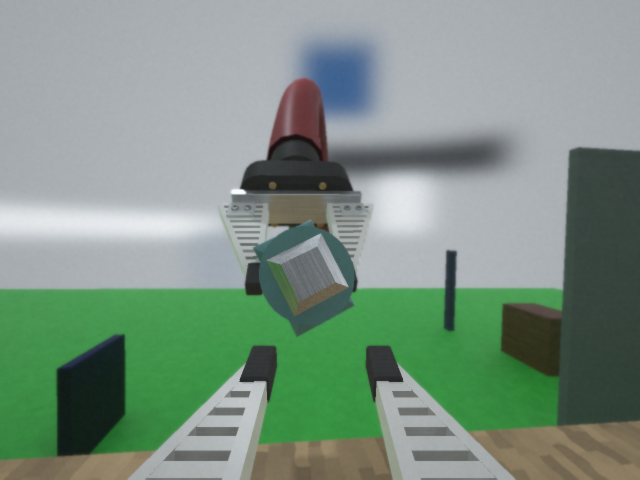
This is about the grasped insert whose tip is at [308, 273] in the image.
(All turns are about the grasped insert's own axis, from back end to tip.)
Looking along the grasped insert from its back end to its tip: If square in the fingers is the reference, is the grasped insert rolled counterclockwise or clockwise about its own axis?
Clockwise

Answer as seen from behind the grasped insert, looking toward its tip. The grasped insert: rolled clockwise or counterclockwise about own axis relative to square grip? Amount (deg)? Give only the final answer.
Clockwise, 26°

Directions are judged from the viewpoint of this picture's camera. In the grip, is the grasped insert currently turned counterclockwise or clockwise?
Counterclockwise

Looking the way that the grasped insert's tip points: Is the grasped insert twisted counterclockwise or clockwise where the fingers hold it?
Clockwise
